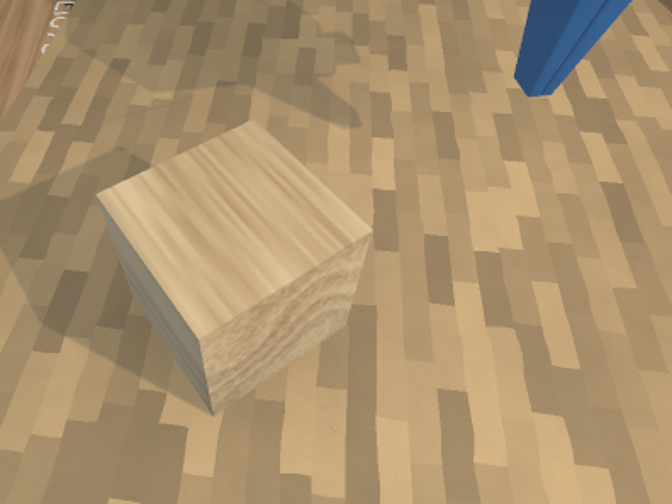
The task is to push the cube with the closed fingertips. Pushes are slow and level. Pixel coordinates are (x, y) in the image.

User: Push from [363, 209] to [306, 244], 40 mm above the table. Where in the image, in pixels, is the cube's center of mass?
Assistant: [234, 266]

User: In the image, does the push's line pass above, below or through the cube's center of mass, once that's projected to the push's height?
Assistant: Below it

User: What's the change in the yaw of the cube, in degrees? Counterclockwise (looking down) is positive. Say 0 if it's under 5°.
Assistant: -14
